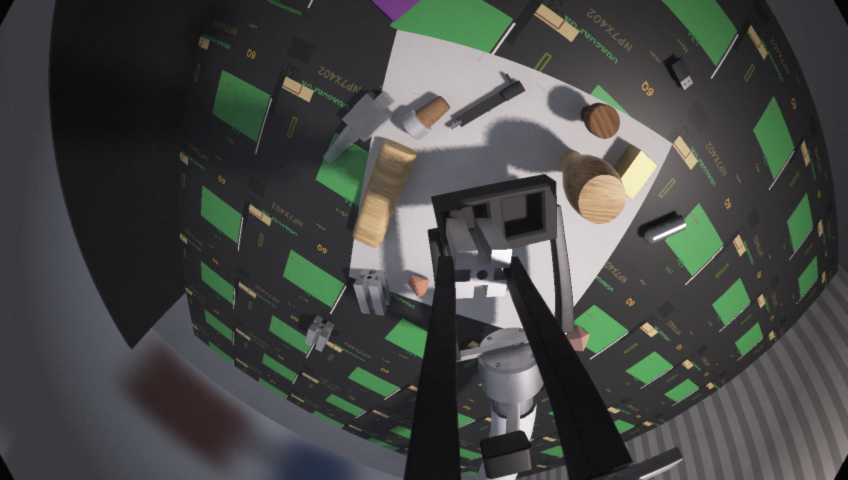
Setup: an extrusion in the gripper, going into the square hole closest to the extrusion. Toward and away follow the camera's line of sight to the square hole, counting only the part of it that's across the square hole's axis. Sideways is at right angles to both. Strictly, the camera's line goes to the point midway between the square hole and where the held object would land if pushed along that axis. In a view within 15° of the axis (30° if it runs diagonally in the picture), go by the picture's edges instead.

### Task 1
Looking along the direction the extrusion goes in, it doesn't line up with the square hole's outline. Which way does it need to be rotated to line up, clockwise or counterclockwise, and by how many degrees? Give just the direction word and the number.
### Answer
counterclockwise 12

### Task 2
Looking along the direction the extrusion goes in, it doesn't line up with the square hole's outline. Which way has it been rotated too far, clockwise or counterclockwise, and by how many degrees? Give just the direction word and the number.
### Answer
clockwise 12

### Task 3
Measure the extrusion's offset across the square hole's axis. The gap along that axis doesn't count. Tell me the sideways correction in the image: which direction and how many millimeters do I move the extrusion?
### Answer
Right, 3 mm

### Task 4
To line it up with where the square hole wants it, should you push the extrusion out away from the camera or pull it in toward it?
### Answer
Pull in

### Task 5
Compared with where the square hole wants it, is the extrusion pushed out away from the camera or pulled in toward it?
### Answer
Pushed out

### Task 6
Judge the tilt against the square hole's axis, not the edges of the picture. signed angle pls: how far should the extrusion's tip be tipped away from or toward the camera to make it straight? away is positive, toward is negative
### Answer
-3°

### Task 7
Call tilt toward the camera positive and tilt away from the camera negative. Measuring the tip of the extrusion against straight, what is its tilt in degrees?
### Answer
-3°

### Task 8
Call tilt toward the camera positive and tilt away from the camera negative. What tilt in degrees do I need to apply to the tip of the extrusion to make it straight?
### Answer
+3°
